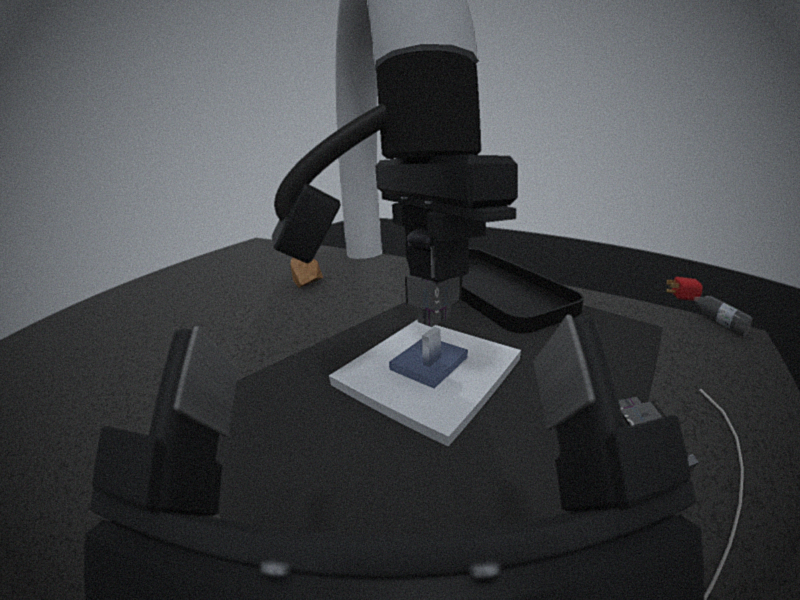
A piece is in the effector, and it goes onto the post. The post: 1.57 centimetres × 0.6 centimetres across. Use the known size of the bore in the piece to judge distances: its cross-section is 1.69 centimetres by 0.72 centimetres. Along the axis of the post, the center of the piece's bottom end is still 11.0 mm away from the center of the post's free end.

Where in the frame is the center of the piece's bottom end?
(434, 318)
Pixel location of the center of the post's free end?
(431, 332)
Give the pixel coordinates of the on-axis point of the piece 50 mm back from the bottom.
(433, 251)
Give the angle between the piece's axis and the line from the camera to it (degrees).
62.8 deg
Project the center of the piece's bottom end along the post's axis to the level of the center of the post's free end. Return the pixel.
(434, 332)
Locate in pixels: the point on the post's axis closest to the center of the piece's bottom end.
(431, 318)
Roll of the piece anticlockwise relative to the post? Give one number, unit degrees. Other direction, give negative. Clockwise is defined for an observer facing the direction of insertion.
-3.7
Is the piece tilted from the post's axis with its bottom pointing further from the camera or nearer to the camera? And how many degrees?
further, 0.4 deg
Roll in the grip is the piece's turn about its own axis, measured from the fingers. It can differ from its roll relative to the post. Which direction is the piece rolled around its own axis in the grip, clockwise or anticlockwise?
anticlockwise
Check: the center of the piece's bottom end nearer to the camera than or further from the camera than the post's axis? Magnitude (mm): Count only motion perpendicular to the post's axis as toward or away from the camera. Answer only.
nearer, 1 mm
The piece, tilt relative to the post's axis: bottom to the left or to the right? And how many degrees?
left, 0.7 deg
